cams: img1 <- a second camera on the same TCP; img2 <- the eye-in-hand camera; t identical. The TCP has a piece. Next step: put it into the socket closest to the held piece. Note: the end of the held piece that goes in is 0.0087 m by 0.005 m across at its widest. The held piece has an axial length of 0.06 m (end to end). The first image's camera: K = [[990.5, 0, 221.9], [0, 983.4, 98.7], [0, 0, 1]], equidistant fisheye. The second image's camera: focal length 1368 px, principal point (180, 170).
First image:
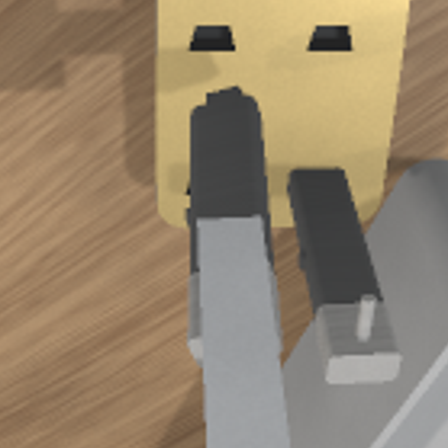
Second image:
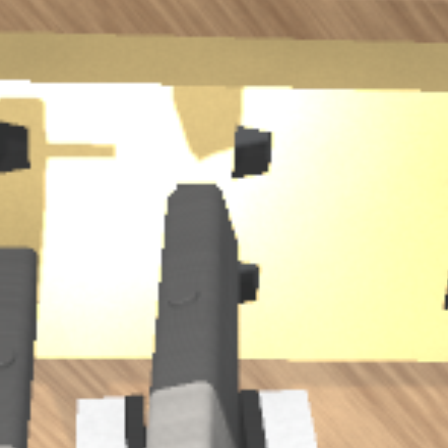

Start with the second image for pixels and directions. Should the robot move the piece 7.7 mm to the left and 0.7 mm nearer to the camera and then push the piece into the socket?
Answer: No. That move goes the wrong way. Swing the piece's back end 4 degrees to the right and 4 degrees further from the camera, pivoting on its tip. Roll it 19 degrees clockwise, as seen from its back end. Shift the piece 7.7 mm to the right and 0.7 mm nearer to the camera. Then slide it straight in.

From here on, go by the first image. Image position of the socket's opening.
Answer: (212, 38)

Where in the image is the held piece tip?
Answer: (225, 99)

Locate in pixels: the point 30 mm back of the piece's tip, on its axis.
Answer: (229, 206)

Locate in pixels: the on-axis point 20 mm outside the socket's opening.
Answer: (219, 91)

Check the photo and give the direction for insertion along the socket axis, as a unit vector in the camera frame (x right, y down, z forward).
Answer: [-0.07, -0.51, 0.85]

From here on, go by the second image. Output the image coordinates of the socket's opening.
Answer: (252, 152)

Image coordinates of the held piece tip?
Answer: (203, 204)

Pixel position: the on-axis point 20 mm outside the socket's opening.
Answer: (265, 233)

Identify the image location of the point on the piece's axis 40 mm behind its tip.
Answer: (196, 389)

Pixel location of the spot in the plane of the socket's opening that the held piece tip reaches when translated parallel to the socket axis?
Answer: (199, 163)

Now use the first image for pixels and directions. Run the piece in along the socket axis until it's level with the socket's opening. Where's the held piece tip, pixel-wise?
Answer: (221, 72)

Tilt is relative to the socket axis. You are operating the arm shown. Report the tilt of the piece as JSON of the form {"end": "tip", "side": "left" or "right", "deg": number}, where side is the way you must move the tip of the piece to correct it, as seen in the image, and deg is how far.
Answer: {"end": "tip", "side": "left", "deg": 3}

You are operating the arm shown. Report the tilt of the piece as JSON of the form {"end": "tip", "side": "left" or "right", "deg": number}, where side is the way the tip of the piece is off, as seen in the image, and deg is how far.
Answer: {"end": "tip", "side": "right", "deg": 3}
